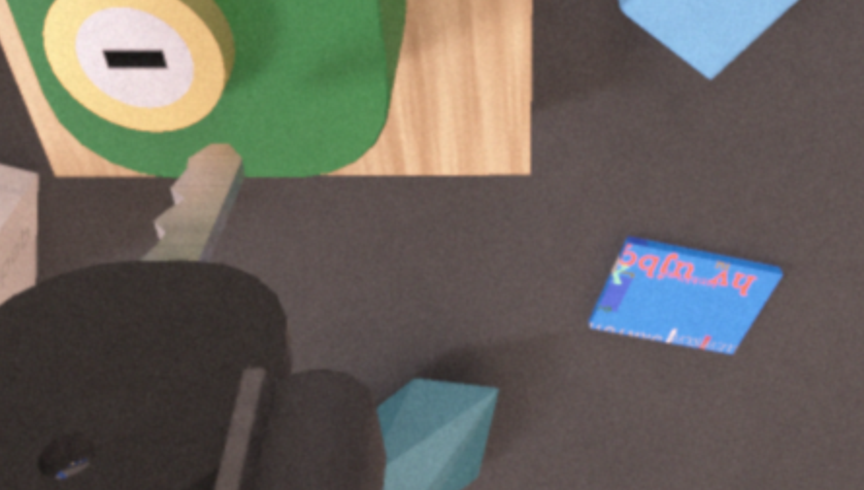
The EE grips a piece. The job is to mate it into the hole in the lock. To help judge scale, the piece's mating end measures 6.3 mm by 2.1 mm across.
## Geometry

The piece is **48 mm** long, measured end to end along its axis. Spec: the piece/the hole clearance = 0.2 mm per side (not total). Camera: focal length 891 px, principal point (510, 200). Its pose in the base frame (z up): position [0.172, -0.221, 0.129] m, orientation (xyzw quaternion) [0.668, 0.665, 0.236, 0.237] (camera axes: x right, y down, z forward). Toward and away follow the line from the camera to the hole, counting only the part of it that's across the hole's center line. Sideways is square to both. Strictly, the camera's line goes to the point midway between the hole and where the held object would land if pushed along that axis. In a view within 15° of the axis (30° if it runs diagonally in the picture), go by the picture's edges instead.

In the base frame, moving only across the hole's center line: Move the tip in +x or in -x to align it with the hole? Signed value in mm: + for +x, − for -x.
-10
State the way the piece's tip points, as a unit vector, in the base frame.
[0.05, -0.01, -1.00]
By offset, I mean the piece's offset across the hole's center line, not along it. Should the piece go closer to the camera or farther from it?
Closer
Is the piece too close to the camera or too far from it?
Too far
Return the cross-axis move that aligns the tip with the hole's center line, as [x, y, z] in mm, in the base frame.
[-9.9, -8.1, 0.0]
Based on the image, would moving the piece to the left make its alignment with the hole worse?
No
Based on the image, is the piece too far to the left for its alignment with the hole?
No
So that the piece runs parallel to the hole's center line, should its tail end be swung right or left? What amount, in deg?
1.4° right
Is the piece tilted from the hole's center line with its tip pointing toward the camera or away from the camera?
away
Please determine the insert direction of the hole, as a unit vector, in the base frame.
[0.00, 0.00, -1.00]
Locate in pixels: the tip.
(221, 151)
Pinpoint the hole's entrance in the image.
(135, 59)
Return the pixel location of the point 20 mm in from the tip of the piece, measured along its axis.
(167, 267)
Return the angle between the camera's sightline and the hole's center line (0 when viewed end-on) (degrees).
37.0
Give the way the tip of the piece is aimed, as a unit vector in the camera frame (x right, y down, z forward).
[-0.01, -0.59, 0.81]
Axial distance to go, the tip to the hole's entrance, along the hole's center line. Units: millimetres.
3 mm
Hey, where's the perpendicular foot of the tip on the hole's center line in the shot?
(124, 75)
